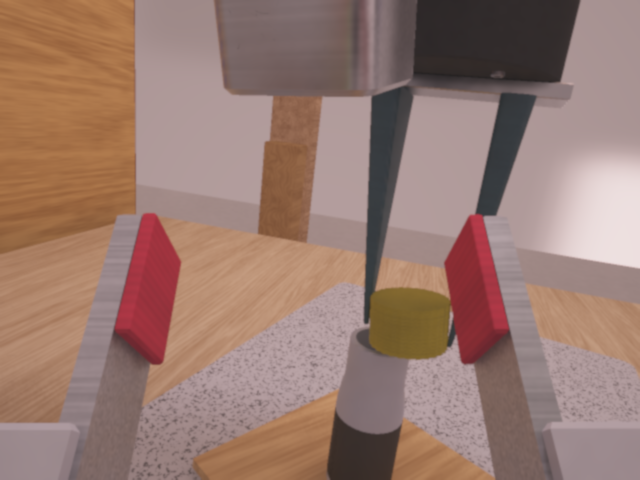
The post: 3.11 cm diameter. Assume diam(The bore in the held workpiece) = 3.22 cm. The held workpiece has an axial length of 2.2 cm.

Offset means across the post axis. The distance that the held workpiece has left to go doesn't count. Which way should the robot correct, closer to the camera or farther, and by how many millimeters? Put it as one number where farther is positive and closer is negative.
+7.8 mm

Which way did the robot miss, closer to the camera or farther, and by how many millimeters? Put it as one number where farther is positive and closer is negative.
-7.8 mm

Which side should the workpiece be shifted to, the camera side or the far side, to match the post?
The far side, 7.8 mm.

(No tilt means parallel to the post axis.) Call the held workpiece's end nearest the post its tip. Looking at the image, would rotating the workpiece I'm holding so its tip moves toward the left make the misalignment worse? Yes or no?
No

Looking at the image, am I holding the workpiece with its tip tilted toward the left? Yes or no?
No

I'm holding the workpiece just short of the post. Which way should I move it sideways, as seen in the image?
Left.

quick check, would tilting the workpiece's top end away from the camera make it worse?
yes

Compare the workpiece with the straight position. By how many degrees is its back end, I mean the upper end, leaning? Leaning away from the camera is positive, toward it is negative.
+3°
